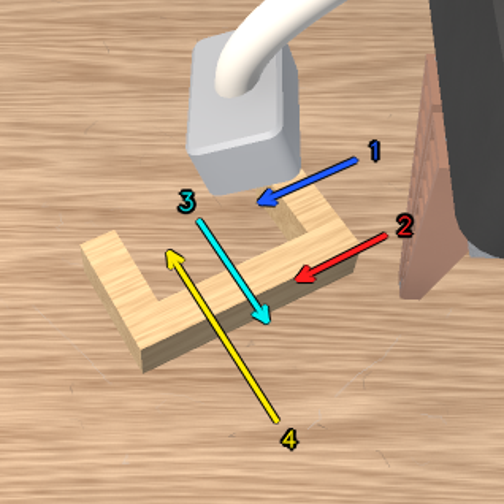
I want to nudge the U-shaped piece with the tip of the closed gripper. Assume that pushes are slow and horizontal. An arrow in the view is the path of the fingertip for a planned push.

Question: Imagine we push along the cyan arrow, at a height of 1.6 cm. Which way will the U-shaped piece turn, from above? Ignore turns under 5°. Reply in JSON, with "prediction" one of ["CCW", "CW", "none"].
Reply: {"prediction": "none"}
